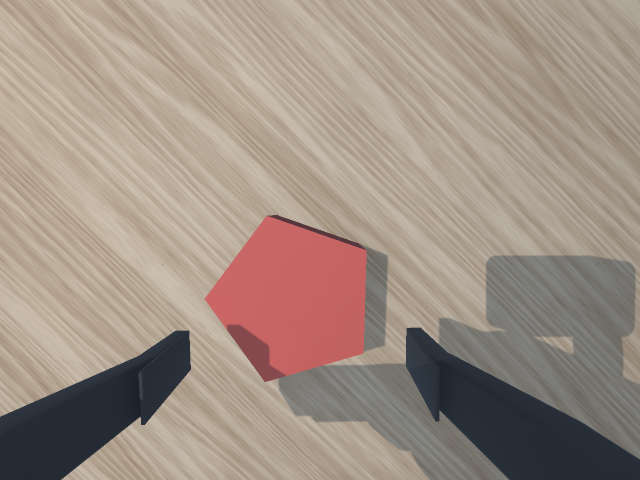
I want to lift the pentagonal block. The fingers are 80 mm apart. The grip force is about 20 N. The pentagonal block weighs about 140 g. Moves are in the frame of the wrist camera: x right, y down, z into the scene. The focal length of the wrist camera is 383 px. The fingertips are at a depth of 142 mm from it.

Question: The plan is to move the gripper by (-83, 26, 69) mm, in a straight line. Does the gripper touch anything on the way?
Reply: Yes
